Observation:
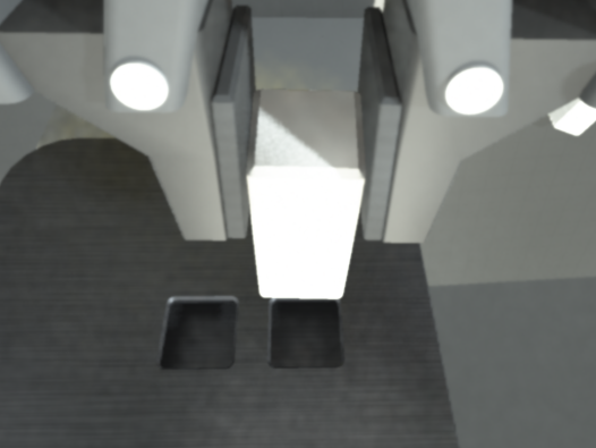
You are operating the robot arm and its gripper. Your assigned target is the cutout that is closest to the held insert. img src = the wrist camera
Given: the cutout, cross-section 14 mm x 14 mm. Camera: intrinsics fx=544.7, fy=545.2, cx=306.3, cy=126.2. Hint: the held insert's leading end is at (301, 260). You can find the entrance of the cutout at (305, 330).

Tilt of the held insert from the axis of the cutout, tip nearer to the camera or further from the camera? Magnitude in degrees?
Further, 7 degrees
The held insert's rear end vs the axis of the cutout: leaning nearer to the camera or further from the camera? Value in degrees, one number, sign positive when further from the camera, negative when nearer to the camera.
-7
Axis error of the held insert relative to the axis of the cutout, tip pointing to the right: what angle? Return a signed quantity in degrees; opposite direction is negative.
-1
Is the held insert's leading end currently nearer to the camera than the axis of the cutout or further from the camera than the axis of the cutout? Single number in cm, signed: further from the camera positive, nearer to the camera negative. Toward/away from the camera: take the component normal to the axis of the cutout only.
0.09
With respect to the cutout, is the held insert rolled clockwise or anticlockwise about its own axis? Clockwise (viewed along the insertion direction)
Clockwise
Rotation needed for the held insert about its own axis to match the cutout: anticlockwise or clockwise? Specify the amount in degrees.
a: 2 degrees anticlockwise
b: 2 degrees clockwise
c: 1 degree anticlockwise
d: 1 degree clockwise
a
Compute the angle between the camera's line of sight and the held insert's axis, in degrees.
24 degrees
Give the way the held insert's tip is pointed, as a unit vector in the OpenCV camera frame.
[-0.02, 0.62, 0.78]
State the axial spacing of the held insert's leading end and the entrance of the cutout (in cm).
2.41 cm
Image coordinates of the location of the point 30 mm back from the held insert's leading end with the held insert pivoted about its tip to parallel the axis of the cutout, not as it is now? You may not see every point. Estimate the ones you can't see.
(303, 138)
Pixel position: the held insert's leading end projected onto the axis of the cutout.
(307, 265)
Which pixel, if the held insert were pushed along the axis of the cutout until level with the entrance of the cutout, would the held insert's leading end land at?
(300, 325)
